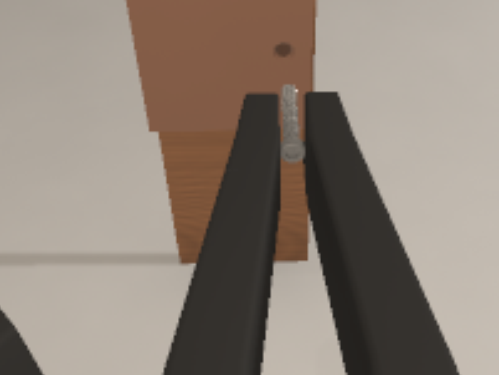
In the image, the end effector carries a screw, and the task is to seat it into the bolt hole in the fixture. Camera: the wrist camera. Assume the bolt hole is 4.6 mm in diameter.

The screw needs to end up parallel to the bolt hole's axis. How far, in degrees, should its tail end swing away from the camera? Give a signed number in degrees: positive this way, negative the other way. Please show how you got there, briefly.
If it were straight, the screw would be seen about 37° from end-on
It's seen about 37° from end-on
Its tail end leans 37 - 37 = 0°
=> 0
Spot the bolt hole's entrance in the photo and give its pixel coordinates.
(283, 51)
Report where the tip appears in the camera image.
(288, 89)
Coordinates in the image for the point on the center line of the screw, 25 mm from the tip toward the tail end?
(292, 152)
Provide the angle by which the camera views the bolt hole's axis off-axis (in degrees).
34°
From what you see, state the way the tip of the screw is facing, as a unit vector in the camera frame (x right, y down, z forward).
[-0.02, -0.67, 0.74]
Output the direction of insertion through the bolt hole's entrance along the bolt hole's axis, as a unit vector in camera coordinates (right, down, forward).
[-0.02, -0.67, 0.74]
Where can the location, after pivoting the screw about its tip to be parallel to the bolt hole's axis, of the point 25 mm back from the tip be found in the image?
(292, 152)
